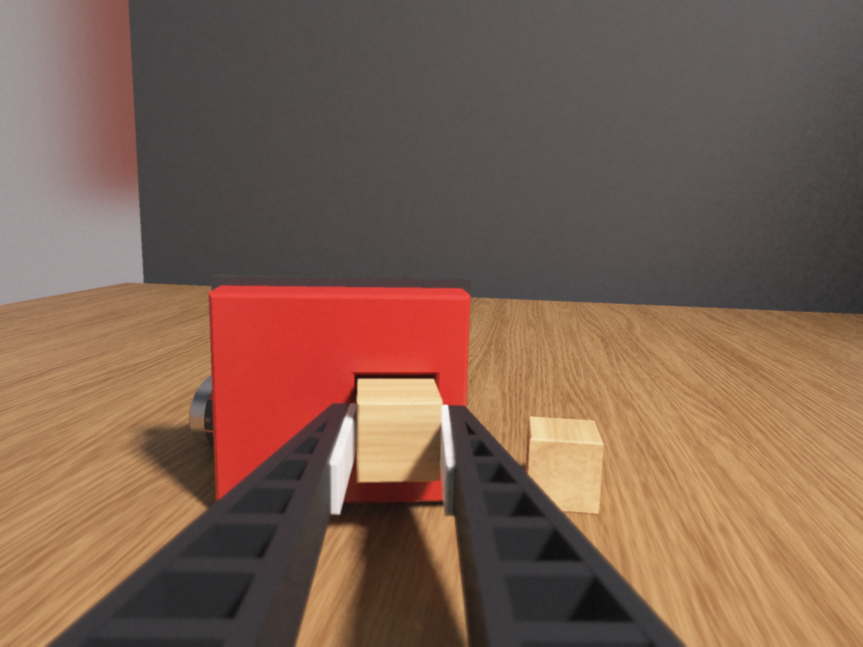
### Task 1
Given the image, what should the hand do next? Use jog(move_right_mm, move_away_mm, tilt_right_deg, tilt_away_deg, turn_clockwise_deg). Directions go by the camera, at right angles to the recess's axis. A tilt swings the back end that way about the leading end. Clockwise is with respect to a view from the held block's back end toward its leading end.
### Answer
jog(-0.1, 0.0, 0, 0, 0)
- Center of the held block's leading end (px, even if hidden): [395, 414]
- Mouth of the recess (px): [394, 414]
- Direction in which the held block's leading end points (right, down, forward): [-0.10, -0.18, 0.98]
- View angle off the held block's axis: 19°
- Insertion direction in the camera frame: [-0.10, -0.18, 0.98]
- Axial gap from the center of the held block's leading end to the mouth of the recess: 0.02 cm
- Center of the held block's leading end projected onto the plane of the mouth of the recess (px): [395, 414]
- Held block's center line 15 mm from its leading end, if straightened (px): [398, 433]
